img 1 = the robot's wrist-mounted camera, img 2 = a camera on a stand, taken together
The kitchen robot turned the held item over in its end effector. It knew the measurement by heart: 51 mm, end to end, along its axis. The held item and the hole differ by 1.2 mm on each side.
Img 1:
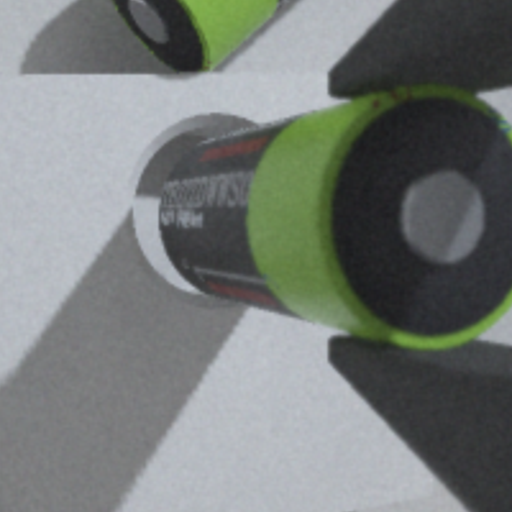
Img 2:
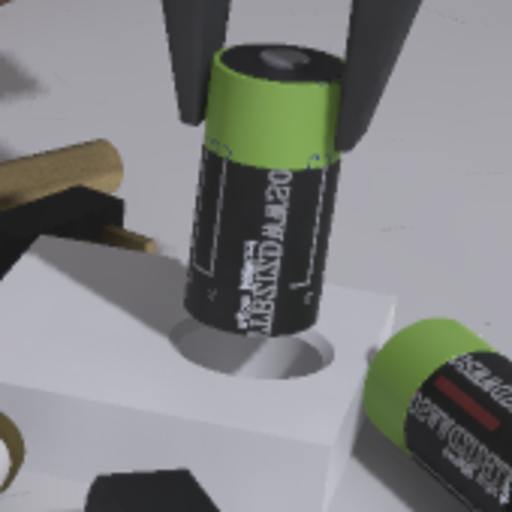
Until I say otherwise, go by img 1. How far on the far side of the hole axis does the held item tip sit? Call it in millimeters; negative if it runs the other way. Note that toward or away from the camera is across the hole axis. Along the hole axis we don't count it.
0.1
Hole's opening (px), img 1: x=219, y=211
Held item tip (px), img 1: x=236, y=217
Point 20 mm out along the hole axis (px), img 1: x=271, y=210
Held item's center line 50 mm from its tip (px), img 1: x=437, y=217
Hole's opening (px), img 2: x=251, y=344
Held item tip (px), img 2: x=250, y=311
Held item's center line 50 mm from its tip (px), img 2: x=283, y=62
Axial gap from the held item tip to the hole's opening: 6.9 mm
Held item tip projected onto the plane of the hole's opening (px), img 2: x=246, y=343
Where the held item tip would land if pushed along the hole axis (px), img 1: x=220, y=217
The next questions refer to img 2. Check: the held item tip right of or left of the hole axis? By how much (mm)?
Left, 1.0 mm
